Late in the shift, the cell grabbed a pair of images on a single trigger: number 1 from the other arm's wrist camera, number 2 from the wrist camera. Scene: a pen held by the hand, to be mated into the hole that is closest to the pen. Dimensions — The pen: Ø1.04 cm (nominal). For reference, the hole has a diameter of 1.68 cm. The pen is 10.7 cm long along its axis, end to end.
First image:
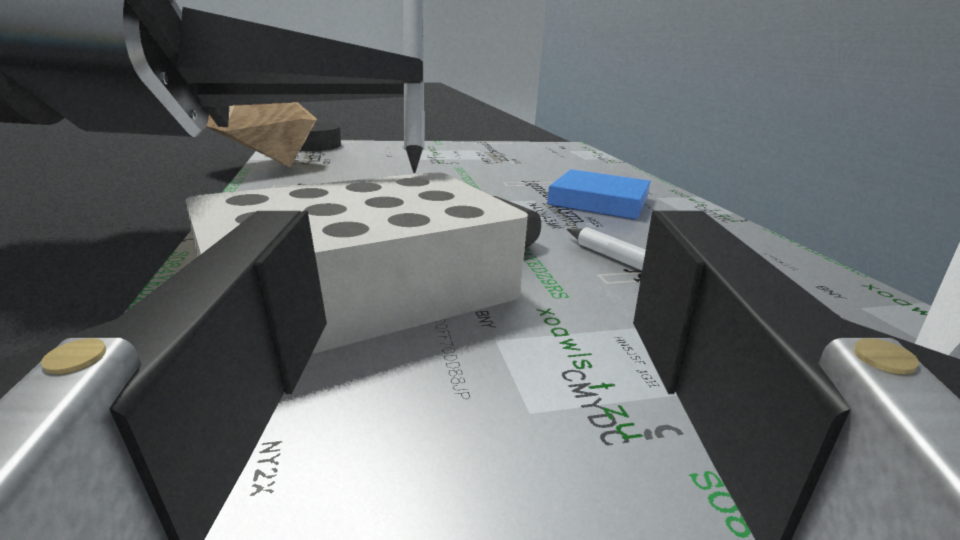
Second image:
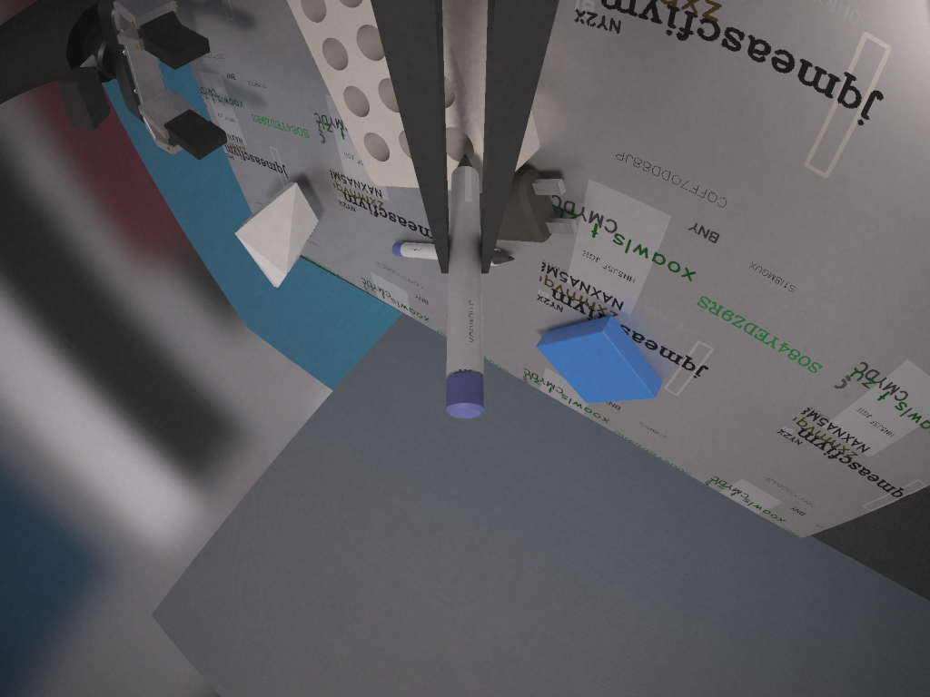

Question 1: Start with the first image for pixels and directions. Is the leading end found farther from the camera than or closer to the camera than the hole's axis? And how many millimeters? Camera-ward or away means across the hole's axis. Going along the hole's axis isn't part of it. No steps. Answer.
Farther, 6.1 mm

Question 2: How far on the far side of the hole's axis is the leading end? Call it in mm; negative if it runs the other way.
6.1

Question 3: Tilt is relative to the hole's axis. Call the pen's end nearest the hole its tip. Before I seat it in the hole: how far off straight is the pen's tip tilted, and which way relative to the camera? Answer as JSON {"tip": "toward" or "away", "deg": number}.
{"tip": "toward", "deg": 34}

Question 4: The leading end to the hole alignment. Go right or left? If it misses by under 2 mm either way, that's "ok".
ok

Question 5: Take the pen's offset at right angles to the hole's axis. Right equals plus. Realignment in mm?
-0.8 mm
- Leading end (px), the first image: (414, 173)
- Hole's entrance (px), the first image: (412, 182)
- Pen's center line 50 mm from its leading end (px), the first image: (413, 81)
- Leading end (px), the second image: (465, 155)
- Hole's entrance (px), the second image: (456, 145)
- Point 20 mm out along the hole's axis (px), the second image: (426, 169)
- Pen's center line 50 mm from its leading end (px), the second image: (465, 248)
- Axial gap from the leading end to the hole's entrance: 2.9 mm
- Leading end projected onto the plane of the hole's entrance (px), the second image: (469, 152)
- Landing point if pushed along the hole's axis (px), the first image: (414, 178)
